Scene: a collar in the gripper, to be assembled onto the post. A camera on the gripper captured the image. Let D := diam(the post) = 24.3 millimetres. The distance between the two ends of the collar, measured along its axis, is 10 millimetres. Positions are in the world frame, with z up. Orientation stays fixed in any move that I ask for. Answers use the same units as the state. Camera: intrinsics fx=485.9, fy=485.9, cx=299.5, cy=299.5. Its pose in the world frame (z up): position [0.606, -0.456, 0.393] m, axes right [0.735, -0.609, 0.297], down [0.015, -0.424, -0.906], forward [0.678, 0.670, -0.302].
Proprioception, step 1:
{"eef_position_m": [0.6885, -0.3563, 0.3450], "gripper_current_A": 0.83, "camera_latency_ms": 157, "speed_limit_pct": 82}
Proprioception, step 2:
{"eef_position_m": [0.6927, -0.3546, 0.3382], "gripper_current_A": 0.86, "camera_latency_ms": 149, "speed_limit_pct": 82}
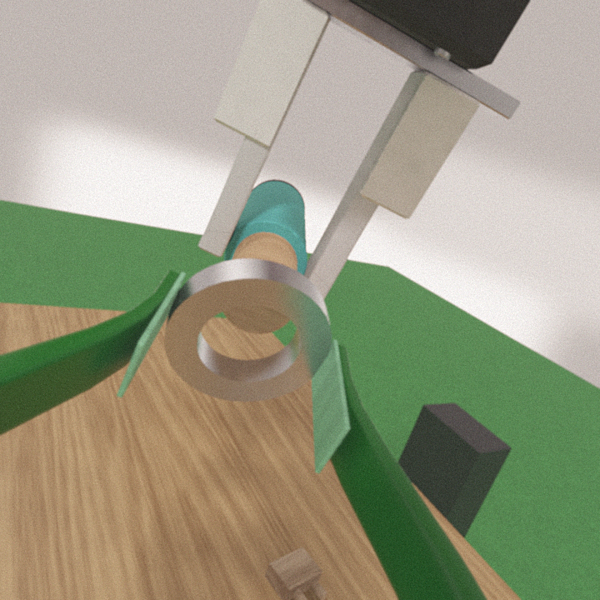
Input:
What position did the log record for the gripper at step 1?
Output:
[0.6885, -0.3563, 0.3450]
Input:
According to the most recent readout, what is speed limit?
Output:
82%
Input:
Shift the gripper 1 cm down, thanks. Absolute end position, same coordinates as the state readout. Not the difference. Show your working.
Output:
Now at [0.6927, -0.3546, 0.3382]
Move by [0.0000, 0.0000, -0.0100]
x: 0.6927 + 0.0000 = 0.6927
y: -0.3546 + 0.0000 = -0.3546
z: 0.3382 - 0.0100 = 0.3282
=> [0.6927, -0.3546, 0.3282]
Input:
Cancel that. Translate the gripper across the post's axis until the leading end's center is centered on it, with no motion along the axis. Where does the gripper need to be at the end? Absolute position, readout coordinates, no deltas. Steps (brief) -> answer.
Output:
Now at [0.6927, -0.3546, 0.3382]
Move by [0.0005, -0.0009, 0.0039]
x: 0.6927 + 0.0005 = 0.6932
y: -0.3546 - 0.0009 = -0.3555
z: 0.3382 + 0.0039 = 0.3421
=> [0.6932, -0.3555, 0.3421]
